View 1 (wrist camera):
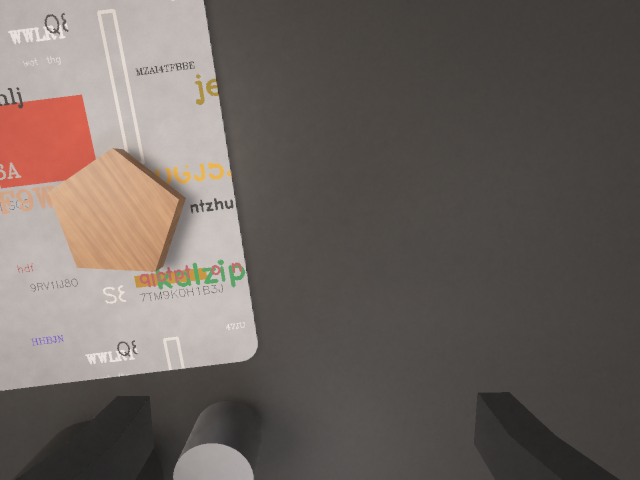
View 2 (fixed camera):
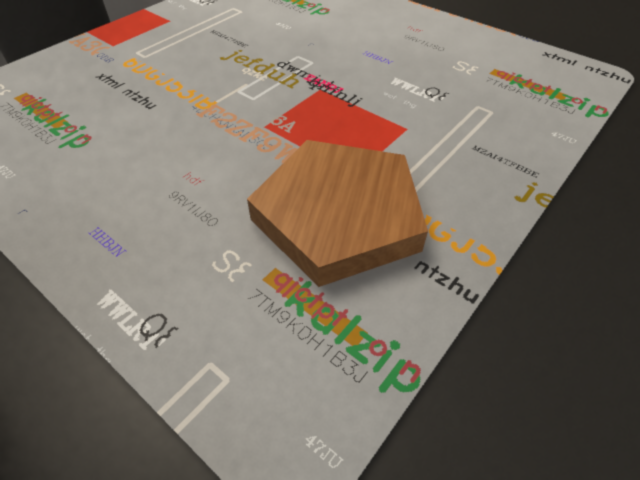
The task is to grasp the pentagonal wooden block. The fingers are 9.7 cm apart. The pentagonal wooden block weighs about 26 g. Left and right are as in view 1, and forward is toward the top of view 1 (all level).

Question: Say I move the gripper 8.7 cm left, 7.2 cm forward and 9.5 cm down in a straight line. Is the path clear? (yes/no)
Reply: yes
